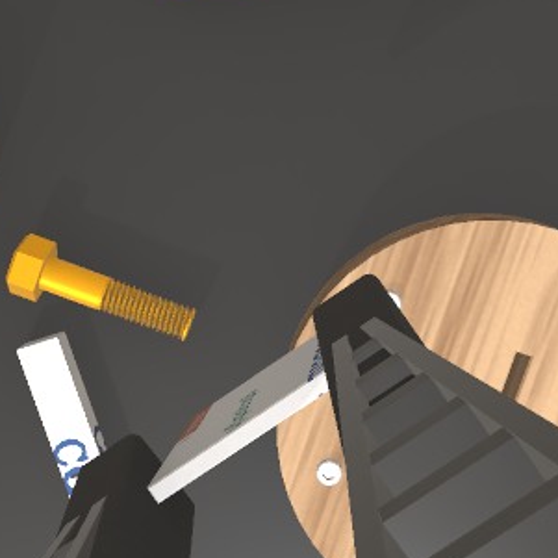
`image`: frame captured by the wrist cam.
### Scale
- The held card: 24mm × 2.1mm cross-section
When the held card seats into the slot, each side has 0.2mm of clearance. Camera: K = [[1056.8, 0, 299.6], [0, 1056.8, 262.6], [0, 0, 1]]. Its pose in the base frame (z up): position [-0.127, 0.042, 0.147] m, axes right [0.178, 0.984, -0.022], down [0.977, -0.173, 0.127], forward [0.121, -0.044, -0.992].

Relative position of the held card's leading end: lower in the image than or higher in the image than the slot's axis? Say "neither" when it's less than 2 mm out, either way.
Higher
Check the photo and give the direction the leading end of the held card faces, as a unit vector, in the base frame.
[0.03, 0.04, -1.00]
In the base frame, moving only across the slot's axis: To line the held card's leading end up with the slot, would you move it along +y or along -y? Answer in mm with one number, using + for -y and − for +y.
-32.3
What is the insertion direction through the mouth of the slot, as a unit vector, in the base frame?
[0.00, 0.00, -1.00]
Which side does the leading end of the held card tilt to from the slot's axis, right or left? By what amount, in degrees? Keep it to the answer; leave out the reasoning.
2.5 degrees right
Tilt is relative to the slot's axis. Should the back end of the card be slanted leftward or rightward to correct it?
It should be slanted rightward.
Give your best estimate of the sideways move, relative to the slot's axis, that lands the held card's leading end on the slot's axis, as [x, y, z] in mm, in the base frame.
[20.3, 32.3, 0.0]
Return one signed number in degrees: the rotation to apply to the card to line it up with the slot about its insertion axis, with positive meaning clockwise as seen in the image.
-36.8
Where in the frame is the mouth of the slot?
[498, 424]
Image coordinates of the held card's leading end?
[271, 373]
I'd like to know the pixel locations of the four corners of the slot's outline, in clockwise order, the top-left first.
[517, 351], [531, 356], [479, 495], [465, 490]
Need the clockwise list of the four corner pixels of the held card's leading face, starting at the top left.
[195, 415], [339, 318], [347, 331], [204, 427]
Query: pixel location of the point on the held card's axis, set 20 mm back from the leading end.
[255, 408]
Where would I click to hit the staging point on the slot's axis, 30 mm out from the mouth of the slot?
[535, 486]
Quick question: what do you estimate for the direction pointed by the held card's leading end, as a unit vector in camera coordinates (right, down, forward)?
[0.07, -0.10, 0.99]
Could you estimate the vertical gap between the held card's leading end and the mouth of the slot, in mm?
25.7
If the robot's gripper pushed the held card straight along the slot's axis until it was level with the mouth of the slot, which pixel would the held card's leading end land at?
[278, 336]
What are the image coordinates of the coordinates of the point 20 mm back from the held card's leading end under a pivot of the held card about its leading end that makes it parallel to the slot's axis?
[262, 413]
